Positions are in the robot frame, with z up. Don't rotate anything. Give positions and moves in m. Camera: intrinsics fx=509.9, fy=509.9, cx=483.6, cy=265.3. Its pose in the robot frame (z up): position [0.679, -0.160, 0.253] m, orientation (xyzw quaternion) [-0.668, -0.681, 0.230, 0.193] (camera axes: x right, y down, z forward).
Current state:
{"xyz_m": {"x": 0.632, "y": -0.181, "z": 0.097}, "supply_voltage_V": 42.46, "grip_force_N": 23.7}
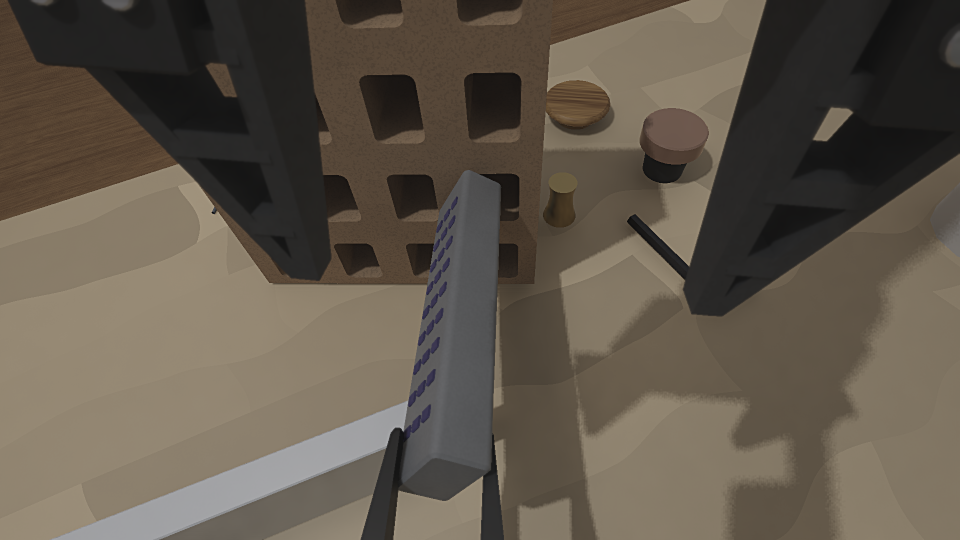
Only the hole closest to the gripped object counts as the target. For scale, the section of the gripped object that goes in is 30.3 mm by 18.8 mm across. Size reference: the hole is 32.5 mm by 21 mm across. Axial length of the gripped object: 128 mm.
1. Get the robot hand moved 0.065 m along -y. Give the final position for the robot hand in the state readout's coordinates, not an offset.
{"x": 0.632, "y": -0.246, "z": 0.097}
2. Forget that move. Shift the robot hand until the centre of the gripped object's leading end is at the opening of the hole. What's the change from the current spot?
{"x": -0.003, "y": 0.012, "z": -0.003}
